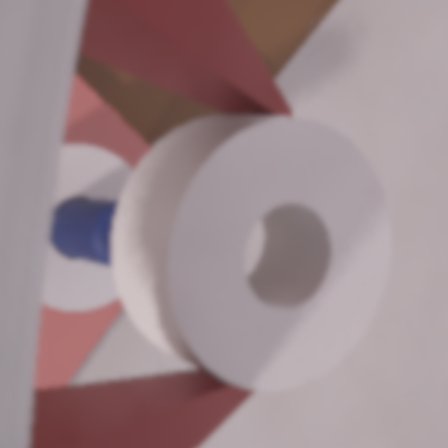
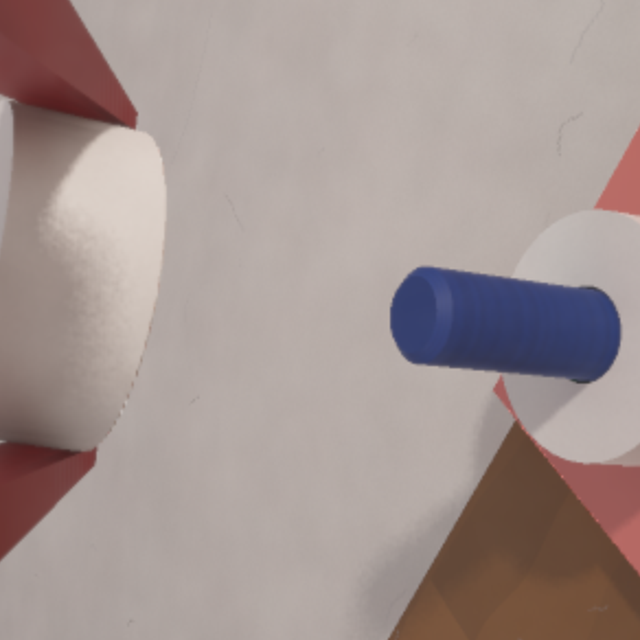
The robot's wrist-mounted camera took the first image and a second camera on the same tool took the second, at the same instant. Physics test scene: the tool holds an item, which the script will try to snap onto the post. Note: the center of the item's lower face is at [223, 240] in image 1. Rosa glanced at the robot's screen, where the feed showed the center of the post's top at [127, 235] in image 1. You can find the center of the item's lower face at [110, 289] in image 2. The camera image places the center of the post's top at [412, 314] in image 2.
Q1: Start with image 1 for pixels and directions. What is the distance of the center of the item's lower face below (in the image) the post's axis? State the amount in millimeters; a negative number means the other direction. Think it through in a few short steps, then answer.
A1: Leading end at [223, 240], post at [127, 235]
Gap along the axis ≈ 48.5 mm
Pushed straight on, it lands at [119, 227]
Its miss has a component of 6.8 px toward the top of the picture
Scale that way ≈ 4.78 px/mm
Offset = 6.8 / 4.78 = 1.4 mm
Final answer: -1.4
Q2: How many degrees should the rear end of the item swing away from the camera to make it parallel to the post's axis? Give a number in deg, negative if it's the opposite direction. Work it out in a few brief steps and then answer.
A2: If it were straight, the item would be seen about 27° from end-on
It's seen about 33° from end-on
Its rear end leans 33 - 27 = 6° further from the camera, so its leading end points nearer to the camera
Final answer: -6
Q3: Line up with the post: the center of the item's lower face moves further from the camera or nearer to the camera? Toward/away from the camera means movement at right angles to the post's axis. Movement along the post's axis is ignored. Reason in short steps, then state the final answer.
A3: Image 1: leading end at [223, 240], post at [127, 235]
Image 2: leading end at [110, 289], post at [412, 314]
Let g be the gap along the axis, d the offset away from image 1's camera, and s the offset downward in image 1
s ≈ -1.4 mm
In image 1 it looks 15.6 mm out along the axis: 0.36 g + 0.93 d + 0.01 s = 15.6
In image 2 it looks 37.9 mm out along the axis: 0.8 g + 0.59 d = 37.9
Solving: g = 49.0 mm, d = -2.2 mm
Final answer: Further
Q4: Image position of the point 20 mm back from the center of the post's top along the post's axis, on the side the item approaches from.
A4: [164, 240]
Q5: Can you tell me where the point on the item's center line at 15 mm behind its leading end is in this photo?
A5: [277, 253]
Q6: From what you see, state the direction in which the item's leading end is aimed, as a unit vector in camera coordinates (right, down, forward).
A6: [-0.66, -0.10, 0.75]
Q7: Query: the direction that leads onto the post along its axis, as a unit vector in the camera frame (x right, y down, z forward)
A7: [-0.59, -0.01, 0.81]
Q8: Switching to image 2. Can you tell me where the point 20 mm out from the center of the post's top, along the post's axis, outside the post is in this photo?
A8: [296, 300]
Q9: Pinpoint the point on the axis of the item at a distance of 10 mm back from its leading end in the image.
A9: [33, 275]
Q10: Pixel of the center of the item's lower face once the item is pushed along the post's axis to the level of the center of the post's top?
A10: [419, 324]
